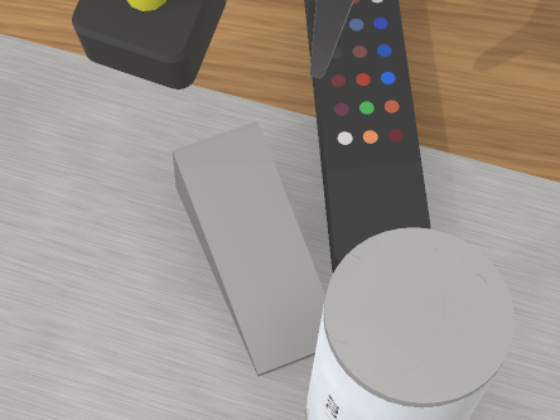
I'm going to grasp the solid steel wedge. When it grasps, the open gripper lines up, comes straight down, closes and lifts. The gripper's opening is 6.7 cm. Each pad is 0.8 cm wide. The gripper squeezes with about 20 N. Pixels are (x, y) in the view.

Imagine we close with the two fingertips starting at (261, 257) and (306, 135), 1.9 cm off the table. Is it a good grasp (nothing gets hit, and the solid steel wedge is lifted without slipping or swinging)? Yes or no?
No
